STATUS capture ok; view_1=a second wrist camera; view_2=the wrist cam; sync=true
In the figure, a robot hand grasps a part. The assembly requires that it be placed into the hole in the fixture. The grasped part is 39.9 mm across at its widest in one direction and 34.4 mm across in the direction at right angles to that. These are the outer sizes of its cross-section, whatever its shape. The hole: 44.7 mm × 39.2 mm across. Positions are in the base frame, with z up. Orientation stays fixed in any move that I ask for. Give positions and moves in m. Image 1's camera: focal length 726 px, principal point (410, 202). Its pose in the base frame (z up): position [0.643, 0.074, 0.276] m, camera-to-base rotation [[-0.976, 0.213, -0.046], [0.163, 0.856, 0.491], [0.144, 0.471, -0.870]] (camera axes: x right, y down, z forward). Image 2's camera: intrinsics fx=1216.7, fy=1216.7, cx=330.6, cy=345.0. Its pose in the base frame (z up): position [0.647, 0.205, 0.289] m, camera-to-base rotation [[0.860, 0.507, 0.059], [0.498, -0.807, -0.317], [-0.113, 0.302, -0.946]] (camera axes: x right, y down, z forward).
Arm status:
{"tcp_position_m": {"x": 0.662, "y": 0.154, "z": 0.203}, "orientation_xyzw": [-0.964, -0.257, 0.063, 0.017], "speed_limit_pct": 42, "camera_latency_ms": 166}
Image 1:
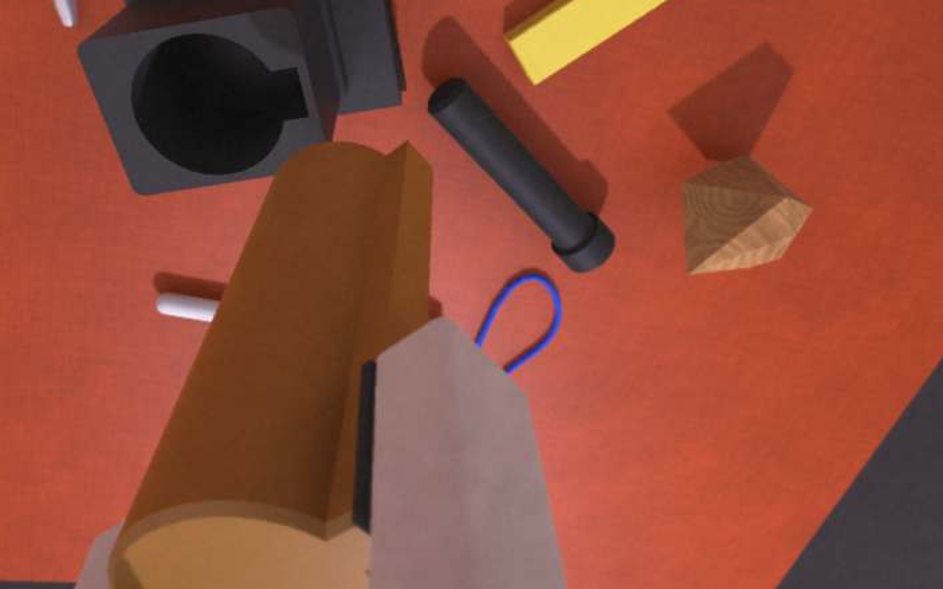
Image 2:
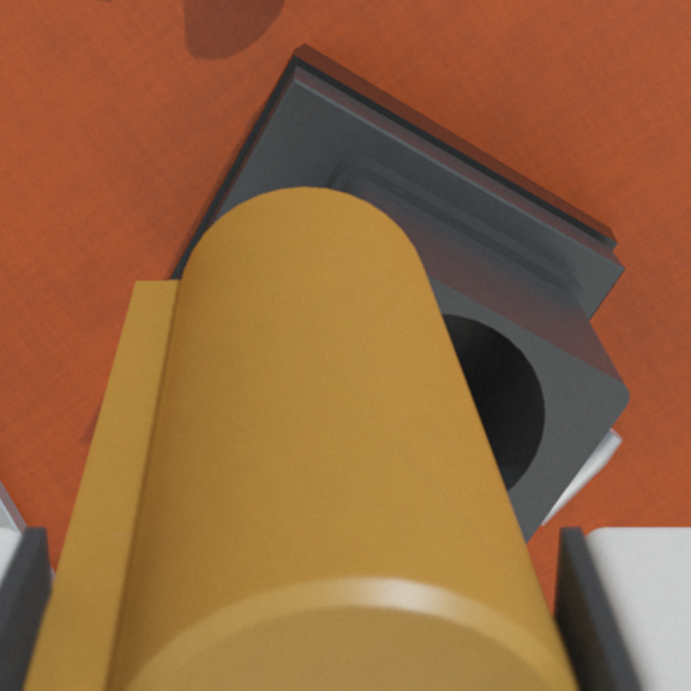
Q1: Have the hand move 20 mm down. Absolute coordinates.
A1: {"x": 0.662, "y": 0.154, "z": 0.183}
